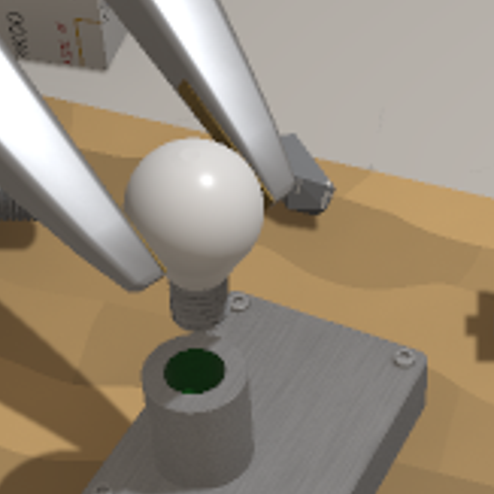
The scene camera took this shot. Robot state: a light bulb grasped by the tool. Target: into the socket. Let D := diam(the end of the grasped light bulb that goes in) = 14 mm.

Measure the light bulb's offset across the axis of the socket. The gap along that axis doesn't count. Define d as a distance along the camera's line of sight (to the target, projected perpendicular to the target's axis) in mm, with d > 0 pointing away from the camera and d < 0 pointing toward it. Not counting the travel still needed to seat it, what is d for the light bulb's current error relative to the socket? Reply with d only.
2

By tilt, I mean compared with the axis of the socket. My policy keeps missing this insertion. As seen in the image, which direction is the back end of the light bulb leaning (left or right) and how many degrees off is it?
Right, 2 degrees

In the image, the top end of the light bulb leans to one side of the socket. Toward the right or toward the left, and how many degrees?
Toward the right, 2°

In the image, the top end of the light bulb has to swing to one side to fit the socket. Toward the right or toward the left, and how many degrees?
Toward the left, 2°

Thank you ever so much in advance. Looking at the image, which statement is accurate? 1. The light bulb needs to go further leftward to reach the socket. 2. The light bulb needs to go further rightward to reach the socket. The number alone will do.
1

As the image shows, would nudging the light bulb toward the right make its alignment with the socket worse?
Yes

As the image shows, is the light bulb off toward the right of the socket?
Yes
